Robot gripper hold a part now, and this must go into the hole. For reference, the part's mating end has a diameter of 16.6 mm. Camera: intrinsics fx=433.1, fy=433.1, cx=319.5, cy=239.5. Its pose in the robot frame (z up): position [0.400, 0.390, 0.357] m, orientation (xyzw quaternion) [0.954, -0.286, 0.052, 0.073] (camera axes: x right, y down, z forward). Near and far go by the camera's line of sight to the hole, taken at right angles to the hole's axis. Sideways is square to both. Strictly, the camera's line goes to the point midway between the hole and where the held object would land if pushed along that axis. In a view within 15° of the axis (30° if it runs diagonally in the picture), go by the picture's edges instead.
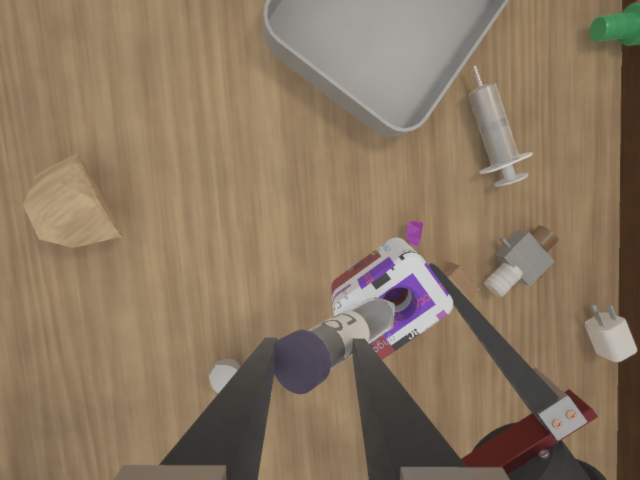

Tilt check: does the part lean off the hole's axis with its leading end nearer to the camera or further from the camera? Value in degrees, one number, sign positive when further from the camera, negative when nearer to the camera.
+19
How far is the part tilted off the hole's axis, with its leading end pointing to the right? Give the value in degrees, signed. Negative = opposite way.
+30
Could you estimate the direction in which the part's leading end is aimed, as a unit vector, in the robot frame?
[0.59, -0.33, -0.74]
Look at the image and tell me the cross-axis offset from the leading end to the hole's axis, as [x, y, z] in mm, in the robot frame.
[3.8, -2.4, 0.6]
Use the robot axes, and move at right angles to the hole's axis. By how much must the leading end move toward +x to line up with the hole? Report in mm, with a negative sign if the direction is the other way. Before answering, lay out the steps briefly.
Move to the right ≈ 4.0 mm, along [0.99, -0.07, 0.15]
Move further from the camera ≈ 2.2 mm, along [-0.07, -1.00, 0.00]
x: 4.0 × 0.99 + 2.2 × -0.07 = 3.8 mm
Answer: +3.8
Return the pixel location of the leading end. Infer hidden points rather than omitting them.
(391, 306)
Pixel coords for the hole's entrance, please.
(400, 305)
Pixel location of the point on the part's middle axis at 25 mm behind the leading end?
(366, 321)
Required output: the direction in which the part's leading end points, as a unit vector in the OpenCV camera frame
[0.56, -0.14, 0.81]
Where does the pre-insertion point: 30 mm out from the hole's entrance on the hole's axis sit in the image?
(413, 329)
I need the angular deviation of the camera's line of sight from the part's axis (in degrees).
30
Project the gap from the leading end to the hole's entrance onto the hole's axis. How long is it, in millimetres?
1.3 mm
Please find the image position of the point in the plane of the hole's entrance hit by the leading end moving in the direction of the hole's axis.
(390, 305)
